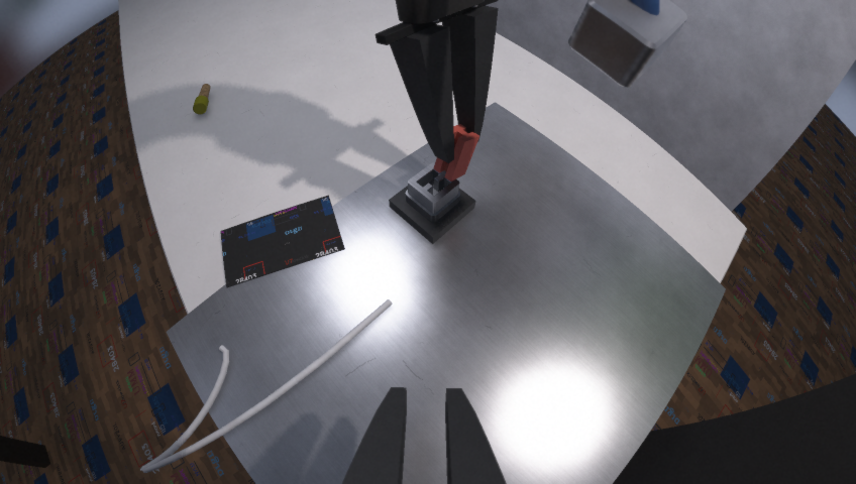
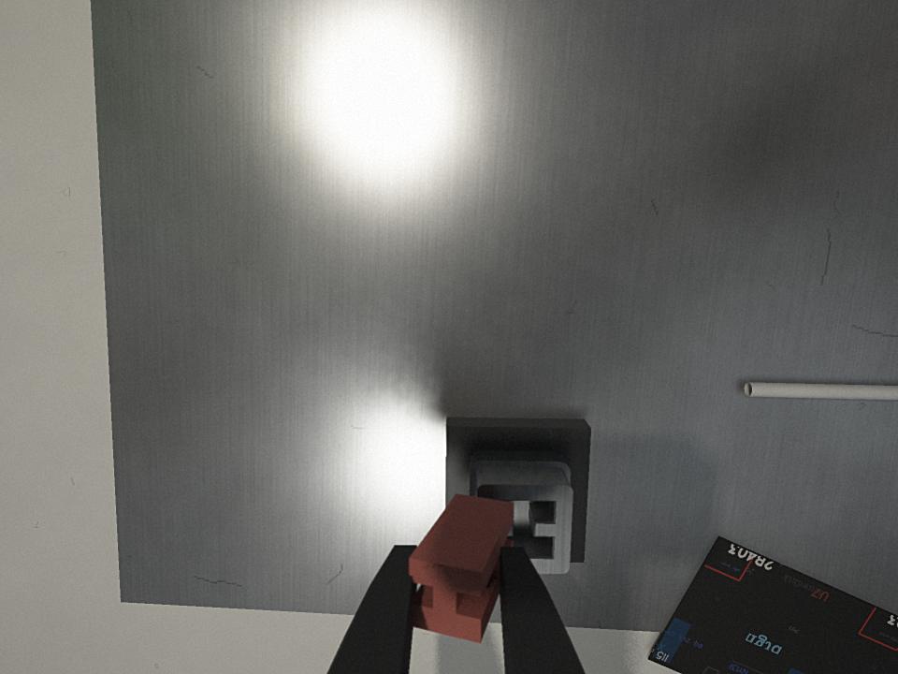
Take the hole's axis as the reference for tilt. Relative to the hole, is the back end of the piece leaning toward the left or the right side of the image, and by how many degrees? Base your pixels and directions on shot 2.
Toward the left side, 17.0 degrees

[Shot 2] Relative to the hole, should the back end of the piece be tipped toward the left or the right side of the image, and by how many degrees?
Toward the right side, 17.0 degrees

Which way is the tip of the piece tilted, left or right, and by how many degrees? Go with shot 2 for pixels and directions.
Right, 17.0 degrees

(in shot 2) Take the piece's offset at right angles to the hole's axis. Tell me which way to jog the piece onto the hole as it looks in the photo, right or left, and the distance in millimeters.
Right, 12.1 millimeters

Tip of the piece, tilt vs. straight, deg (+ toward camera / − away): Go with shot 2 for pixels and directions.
-3.1°

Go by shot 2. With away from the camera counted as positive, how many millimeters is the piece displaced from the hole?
-6.1 mm
